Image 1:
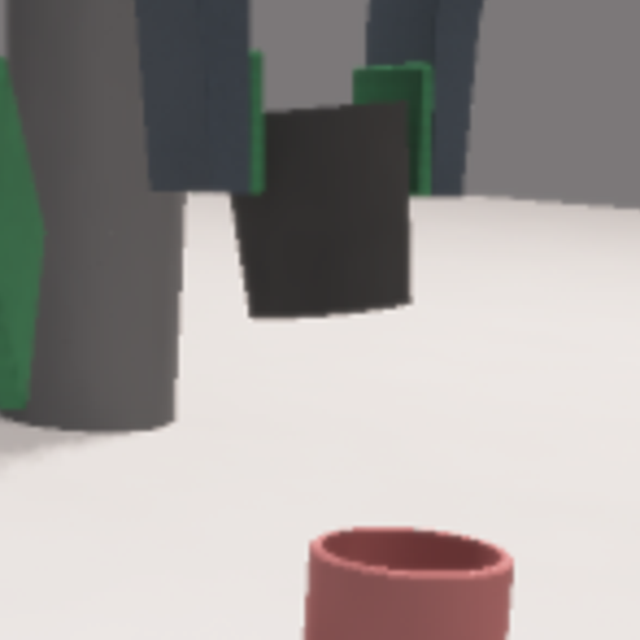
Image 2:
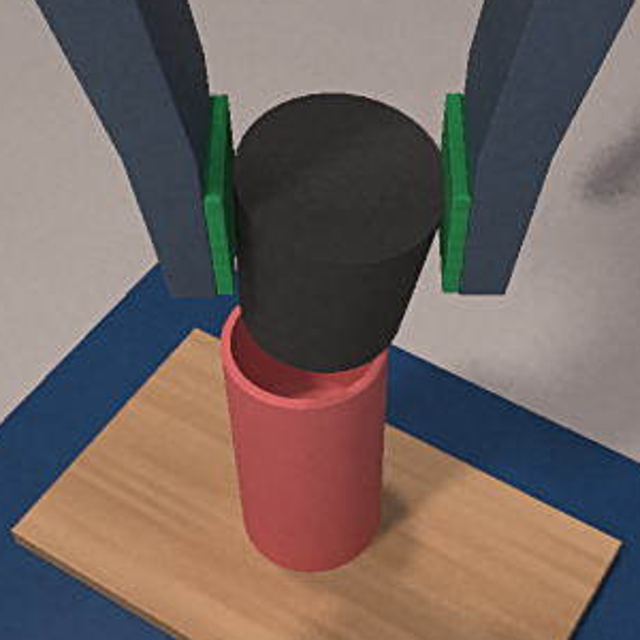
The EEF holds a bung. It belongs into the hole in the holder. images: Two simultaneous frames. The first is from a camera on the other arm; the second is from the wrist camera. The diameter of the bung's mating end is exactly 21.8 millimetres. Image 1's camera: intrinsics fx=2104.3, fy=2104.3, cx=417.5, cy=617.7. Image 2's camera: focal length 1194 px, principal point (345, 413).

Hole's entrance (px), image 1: (412, 549)
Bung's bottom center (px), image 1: (330, 309)
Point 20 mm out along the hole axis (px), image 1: (425, 388)
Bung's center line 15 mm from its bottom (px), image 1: (319, 186)
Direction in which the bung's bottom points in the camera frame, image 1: [0.09, 0.97, 0.23]
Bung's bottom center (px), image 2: (321, 302)
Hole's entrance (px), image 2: (304, 339)
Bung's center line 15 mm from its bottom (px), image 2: (333, 228)
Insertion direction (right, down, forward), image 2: [0.00, 0.59, 0.81]
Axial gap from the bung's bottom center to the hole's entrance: 27 mm
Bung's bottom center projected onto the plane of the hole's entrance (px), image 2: (324, 428)
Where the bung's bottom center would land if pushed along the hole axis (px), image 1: (316, 522)
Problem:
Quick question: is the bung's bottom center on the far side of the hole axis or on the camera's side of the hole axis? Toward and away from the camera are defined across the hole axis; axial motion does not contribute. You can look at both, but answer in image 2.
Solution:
Camera's side
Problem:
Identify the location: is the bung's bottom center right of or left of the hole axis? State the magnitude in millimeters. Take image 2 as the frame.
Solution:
Right, 3 mm
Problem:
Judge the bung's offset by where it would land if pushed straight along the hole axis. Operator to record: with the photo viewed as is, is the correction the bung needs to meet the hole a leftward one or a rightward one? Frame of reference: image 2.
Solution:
Leftward
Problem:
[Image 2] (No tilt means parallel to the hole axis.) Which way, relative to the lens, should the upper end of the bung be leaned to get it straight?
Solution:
Away from the lens
